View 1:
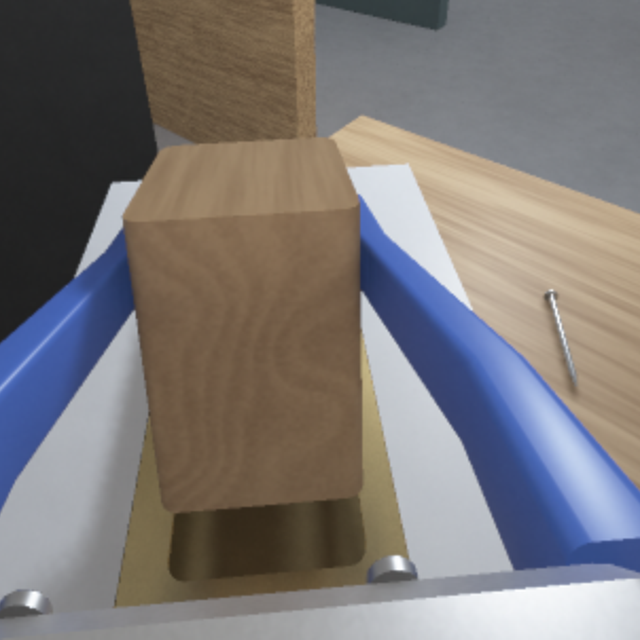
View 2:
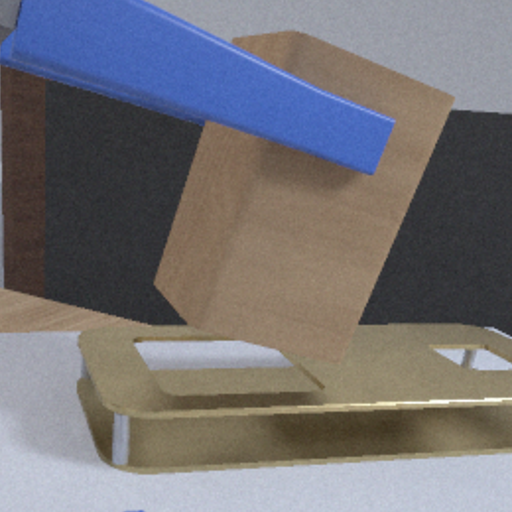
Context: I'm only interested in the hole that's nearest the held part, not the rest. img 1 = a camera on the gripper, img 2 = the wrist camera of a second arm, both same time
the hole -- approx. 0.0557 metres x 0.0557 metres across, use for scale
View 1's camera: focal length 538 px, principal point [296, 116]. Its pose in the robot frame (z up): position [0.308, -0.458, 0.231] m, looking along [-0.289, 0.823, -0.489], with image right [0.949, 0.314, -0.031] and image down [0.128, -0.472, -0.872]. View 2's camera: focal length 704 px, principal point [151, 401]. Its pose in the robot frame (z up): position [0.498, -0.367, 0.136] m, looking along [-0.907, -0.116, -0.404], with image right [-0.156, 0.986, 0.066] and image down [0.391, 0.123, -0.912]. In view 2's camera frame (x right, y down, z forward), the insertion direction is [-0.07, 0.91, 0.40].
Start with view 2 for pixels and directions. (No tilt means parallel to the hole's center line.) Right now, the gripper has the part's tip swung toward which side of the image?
Left
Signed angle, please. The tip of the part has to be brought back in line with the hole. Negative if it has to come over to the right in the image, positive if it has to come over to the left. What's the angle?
-13.3°
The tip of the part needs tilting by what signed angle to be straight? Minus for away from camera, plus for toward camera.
-5.0°
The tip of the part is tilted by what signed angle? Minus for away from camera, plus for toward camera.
+5.0°
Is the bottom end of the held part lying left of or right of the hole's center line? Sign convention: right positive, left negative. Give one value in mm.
5.0
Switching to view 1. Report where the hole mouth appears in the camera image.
[266, 466]
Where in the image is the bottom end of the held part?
[263, 421]
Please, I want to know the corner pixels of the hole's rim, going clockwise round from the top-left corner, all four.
[187, 391], [341, 379], [369, 564], [164, 583]
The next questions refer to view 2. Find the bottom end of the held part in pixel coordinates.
[242, 321]
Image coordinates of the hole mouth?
[222, 361]
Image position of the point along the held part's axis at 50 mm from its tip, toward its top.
[296, 176]
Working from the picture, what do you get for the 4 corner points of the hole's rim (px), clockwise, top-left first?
[129, 336], [267, 335], [330, 390], [165, 395]
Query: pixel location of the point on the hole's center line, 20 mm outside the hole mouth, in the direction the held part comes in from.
[229, 306]
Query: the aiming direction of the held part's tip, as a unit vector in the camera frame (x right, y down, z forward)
[-0.30, 0.89, 0.34]
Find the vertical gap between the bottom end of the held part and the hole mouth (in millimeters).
14.8 mm
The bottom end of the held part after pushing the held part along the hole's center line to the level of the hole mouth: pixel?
[237, 361]
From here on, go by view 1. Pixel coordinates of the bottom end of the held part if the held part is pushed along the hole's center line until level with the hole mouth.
[266, 448]
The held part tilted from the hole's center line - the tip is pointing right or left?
Left
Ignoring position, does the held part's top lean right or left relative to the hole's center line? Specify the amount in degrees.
Right, 1.5 degrees
